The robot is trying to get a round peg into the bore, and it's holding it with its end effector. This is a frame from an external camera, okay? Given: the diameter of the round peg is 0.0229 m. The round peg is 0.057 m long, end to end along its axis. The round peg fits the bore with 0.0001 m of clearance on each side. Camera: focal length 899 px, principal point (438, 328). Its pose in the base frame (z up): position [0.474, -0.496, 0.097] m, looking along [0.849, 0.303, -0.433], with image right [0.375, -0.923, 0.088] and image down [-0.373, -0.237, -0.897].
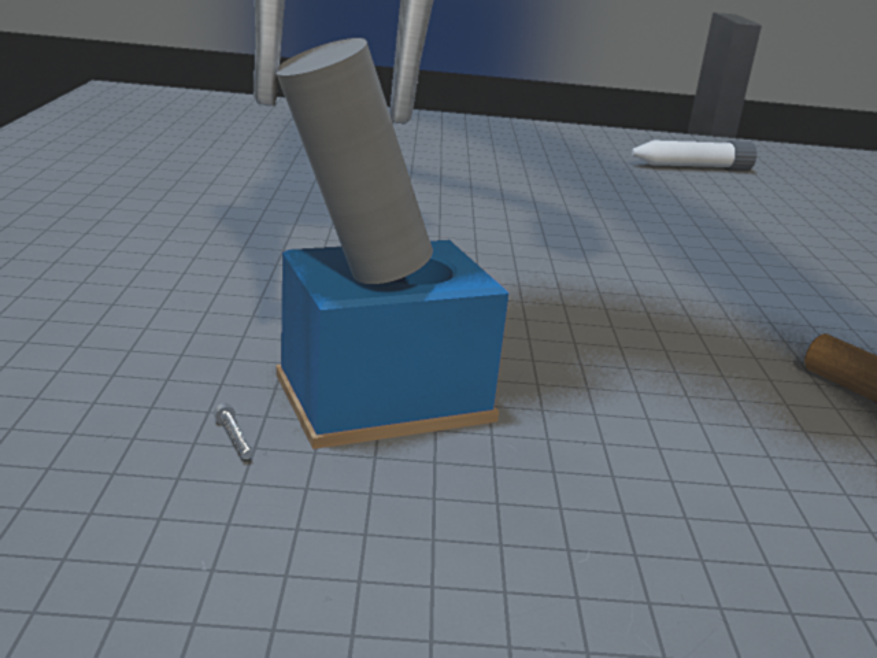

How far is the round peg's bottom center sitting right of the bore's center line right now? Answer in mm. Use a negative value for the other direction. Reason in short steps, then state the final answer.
Bottom at (392, 261), bore at (413, 267)
Gap along the axis ≈ 5.7 mm
Pushed straight in, it lands at (390, 280)
Its miss has a component of 21.4 px left
Scale that way ≈ 3.58 px/mm
Offset = 21.4 / 3.58 = 6.0 mm
Answer: -6.0

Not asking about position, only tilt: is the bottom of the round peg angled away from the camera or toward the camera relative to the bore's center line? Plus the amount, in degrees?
6° away

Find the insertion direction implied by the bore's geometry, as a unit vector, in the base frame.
[0.00, 0.00, -1.00]

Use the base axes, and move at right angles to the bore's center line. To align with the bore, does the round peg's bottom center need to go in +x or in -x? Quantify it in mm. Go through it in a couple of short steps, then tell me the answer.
Move right ≈ 6.0 mm, along [0.38, -0.92, 0.00]
Move away from the camera ≈ 11.1 mm, along [0.92, 0.38, 0.00]
x: 6.0 × 0.38 + 11.1 × 0.92 = 12.5 mm
Answer: 12.5 mm +x

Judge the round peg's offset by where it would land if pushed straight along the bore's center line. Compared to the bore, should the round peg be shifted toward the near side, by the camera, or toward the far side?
Toward the far side, 11.1 mm.

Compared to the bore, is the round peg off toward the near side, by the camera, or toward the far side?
Toward the near side, 11.1 mm.

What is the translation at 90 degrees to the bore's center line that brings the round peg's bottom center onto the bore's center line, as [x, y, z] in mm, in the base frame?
[12.5, -1.3, 0.0]
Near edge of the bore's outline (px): (412, 282)
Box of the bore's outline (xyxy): [372, 252, 453, 283]
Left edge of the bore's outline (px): (372, 263)
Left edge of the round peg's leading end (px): (352, 271)
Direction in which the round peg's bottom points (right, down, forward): [0.27, 0.82, 0.51]
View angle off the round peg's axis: 65°
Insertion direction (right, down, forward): [-0.09, 0.90, 0.43]
